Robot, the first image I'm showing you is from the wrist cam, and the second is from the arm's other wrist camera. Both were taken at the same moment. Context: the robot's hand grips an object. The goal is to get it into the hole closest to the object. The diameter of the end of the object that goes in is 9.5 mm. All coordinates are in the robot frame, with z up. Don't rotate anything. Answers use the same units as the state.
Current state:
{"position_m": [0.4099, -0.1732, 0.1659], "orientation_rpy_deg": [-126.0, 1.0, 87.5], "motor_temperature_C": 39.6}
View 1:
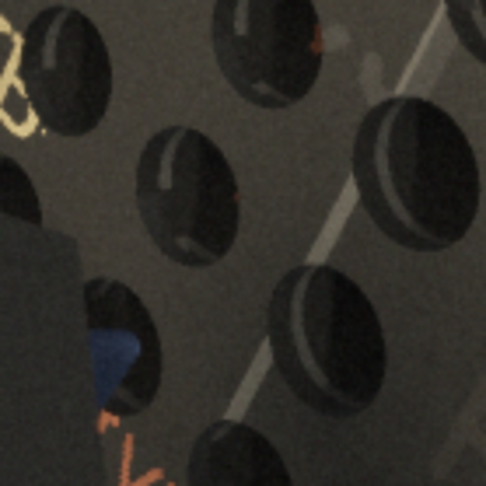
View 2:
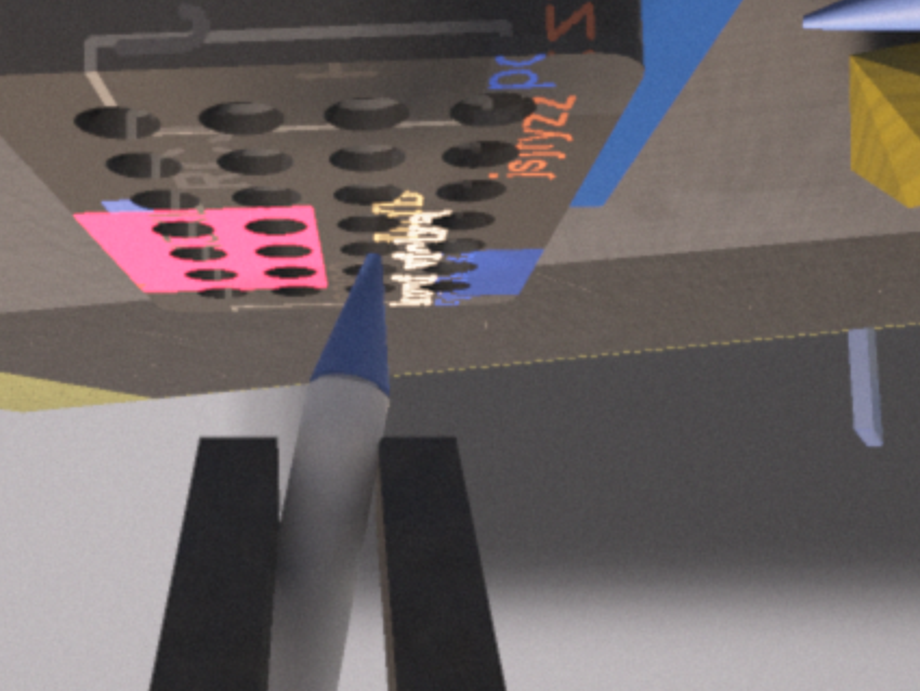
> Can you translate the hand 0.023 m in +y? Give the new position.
[0.4099, -0.1502, 0.1659]

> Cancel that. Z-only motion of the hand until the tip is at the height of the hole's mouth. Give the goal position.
[0.4099, -0.1732, 0.1497]
